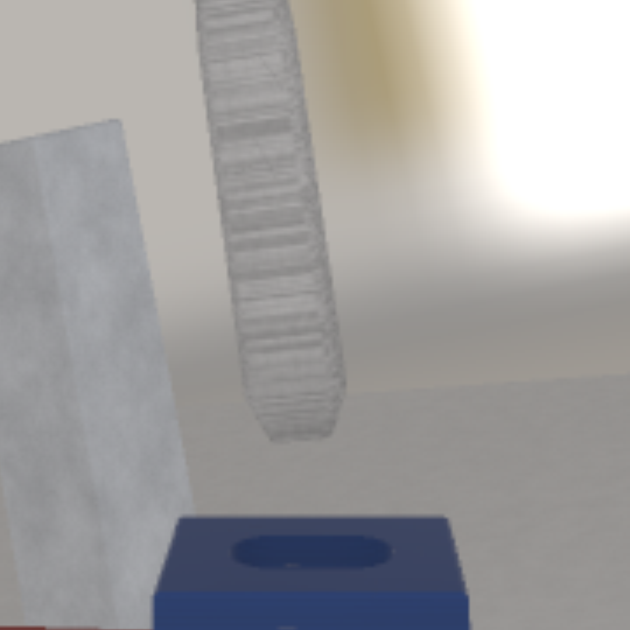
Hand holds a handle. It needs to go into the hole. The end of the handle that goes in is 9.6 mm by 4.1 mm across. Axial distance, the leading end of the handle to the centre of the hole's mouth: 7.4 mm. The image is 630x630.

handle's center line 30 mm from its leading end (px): [255, 104]
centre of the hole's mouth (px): [311, 551]
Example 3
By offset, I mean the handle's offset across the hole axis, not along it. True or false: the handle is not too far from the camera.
False
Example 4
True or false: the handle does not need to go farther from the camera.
True
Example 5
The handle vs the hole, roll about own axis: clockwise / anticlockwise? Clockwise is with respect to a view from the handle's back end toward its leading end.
clockwise
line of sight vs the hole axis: 72 deg
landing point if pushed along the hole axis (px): [303, 523]
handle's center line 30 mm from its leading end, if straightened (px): [298, 100]
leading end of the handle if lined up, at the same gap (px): [310, 459]
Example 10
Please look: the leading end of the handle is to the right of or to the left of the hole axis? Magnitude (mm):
left, 1 mm
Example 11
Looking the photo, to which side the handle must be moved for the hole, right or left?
Right
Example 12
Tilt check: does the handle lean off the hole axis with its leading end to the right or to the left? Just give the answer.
right
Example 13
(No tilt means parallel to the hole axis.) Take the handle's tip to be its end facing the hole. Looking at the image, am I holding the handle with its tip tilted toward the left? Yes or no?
No
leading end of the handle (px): [302, 437]
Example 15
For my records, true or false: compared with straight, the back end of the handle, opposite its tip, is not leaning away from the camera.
False
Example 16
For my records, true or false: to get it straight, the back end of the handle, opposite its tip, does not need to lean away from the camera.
True
